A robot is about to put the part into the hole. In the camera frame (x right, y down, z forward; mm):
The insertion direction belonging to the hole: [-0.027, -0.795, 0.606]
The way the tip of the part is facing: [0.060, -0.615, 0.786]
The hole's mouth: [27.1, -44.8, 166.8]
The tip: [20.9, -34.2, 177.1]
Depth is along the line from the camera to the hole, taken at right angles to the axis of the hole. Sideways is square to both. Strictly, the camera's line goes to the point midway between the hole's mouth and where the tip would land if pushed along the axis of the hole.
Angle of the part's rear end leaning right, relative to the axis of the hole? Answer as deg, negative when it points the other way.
-1
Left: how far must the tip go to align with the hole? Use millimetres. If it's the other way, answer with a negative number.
-10
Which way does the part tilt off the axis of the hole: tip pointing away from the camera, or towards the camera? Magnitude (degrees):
Away, 15°
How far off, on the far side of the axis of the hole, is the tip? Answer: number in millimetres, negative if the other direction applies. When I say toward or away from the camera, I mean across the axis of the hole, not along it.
13
